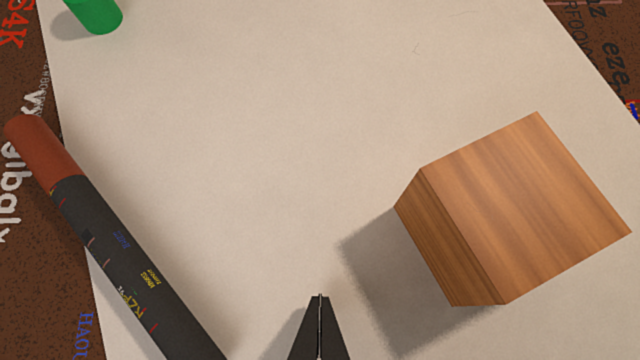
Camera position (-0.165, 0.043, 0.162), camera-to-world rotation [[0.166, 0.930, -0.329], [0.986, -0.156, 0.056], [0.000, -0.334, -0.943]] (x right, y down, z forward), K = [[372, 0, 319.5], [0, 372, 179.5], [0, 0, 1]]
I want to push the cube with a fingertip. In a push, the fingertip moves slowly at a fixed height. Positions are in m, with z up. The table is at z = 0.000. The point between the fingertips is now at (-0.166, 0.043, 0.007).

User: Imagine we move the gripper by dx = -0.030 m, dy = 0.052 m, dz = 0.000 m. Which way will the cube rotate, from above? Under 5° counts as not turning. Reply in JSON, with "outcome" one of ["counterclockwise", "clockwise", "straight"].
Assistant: {"outcome": "clockwise"}

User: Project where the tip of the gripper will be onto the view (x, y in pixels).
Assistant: (429, 212)
